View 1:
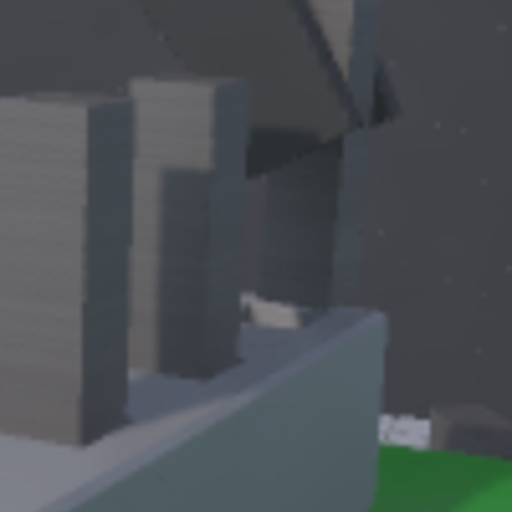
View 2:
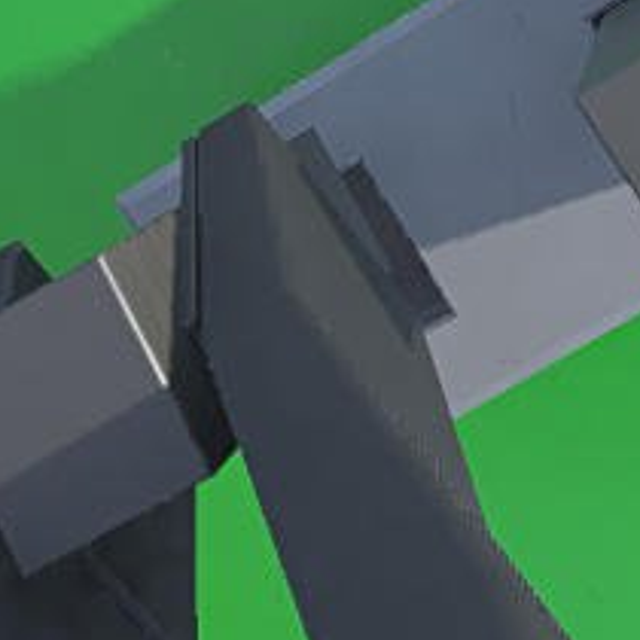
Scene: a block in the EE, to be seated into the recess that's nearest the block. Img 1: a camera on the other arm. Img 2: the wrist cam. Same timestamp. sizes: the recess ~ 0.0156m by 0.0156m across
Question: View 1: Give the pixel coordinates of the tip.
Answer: [306, 299]

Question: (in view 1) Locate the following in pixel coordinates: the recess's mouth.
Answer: [274, 315]

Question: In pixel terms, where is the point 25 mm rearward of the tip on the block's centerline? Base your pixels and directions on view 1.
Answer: [317, 163]

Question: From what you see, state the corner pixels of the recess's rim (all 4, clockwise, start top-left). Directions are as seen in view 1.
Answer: [219, 318], [251, 302], [328, 312], [298, 328]

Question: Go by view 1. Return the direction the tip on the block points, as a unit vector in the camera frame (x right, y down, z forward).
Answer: [-0.06, 0.99, 0.11]

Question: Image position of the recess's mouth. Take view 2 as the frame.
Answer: [334, 278]

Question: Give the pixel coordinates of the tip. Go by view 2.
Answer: [288, 232]

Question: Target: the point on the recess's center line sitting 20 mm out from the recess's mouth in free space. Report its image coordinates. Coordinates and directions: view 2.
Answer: [287, 340]

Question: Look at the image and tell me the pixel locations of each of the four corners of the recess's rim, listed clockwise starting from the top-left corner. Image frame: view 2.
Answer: [223, 245], [358, 162], [450, 313], [310, 395]

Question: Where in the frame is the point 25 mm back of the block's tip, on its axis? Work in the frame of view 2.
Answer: [208, 297]

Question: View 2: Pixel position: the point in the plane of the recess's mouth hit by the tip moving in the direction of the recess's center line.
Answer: [297, 223]

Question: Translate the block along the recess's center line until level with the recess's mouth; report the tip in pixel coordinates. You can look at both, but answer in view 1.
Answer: [305, 318]

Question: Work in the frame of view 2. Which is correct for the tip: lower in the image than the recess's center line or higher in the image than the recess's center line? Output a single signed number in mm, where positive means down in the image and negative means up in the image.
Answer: -4.8

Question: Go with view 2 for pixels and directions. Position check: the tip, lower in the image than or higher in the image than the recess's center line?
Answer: Higher

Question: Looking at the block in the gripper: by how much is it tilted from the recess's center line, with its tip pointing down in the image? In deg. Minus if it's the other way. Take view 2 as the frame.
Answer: 1

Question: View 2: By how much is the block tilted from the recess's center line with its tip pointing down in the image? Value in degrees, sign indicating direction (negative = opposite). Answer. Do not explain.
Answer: 1

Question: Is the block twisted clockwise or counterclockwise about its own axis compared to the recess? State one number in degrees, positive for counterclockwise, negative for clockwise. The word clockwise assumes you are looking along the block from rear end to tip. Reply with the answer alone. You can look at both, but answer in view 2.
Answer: -1

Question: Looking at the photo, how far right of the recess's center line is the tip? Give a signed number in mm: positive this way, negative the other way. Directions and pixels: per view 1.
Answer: 5.7
